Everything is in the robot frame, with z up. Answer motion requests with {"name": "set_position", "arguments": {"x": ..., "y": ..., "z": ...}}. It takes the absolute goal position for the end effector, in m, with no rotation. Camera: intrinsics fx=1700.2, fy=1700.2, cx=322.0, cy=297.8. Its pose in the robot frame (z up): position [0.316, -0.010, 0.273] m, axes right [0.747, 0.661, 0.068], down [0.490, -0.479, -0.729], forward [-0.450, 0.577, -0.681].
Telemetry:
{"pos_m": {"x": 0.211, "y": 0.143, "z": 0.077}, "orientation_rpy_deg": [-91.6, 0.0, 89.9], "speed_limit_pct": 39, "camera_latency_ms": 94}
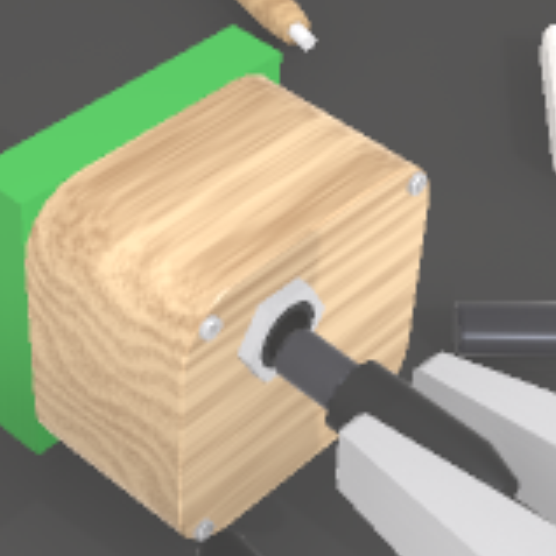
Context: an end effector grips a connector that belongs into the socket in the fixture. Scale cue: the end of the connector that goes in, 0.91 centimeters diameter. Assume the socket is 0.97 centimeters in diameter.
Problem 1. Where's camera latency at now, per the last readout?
94 ms
